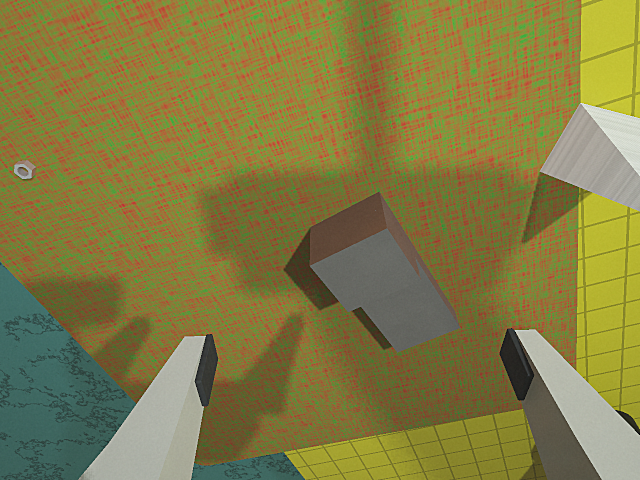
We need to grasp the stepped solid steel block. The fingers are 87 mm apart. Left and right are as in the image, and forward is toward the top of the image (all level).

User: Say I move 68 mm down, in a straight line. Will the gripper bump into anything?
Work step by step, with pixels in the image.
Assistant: Path of the gripper's tip: (358, 343) to (346, 217)
Height above the table: 156 mm to 88 mm
Nothing is in the way.
Answer: No.

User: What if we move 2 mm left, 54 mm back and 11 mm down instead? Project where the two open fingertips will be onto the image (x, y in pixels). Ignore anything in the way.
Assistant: (233, 415) and (454, 411)

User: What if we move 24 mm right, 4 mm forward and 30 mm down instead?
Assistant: (296, 272) and (544, 267)
